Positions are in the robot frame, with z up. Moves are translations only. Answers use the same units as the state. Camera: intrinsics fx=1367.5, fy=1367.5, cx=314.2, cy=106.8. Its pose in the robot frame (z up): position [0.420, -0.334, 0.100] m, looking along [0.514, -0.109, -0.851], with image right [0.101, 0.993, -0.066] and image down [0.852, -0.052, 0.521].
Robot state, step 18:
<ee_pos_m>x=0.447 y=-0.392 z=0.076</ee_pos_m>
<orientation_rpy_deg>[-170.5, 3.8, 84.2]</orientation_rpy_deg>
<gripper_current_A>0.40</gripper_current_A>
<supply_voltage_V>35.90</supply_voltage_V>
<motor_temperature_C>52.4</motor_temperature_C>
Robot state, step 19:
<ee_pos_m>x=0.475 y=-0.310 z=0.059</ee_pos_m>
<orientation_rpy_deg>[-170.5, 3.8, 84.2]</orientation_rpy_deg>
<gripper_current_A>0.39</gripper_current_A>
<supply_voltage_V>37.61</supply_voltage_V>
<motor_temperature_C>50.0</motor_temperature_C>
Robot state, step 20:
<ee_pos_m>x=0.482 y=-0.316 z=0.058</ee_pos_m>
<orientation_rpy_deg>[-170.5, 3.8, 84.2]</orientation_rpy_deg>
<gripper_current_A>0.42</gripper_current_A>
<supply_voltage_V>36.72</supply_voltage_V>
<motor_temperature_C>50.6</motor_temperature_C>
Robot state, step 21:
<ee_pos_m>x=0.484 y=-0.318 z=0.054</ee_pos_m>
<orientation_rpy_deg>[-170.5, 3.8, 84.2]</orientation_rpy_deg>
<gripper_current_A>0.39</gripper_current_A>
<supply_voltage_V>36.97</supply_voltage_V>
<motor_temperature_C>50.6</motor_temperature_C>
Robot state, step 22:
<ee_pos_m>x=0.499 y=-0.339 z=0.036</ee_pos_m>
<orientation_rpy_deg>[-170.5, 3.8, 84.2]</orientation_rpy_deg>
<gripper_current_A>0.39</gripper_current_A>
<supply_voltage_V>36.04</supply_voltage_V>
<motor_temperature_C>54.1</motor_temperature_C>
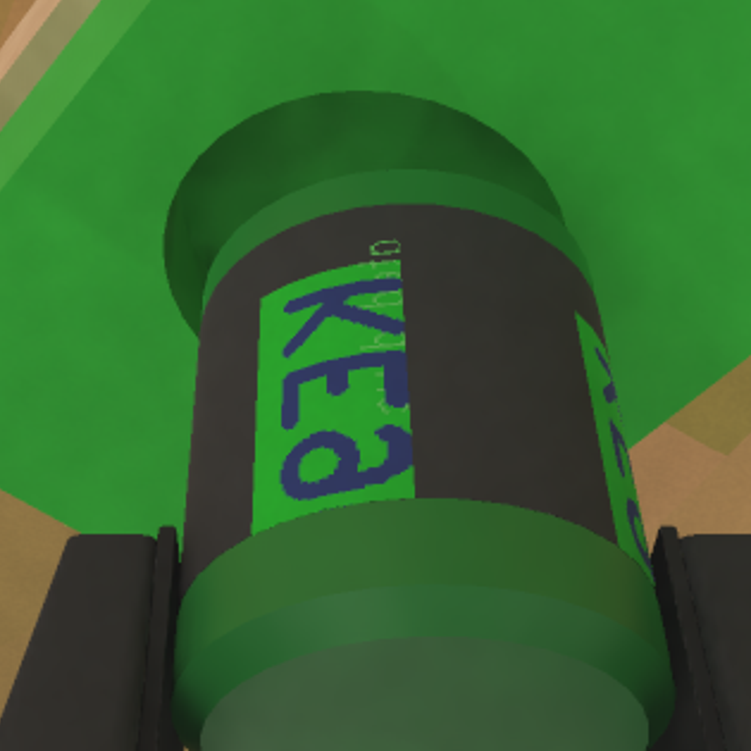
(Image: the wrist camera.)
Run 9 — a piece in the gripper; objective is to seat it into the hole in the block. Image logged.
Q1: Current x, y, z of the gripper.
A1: x=0.499 y=-0.339 z=0.036
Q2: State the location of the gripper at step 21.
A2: x=0.484 y=-0.318 z=0.054
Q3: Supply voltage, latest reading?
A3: 36.04 V
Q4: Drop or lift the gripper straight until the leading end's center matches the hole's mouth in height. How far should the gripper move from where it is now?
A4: x=0.000 y=0.000 z=-0.005
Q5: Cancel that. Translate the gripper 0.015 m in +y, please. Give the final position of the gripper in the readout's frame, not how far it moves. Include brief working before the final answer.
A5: Now at x=0.499 y=-0.339 z=0.036
Move by x=0.000 y=0.015 z=0.000
x: 0.499 + 0.000 = 0.499
y: -0.339 + 0.015 = -0.324
z: 0.036 + 0.000 = 0.036
=> x=0.499 y=-0.324 z=0.036
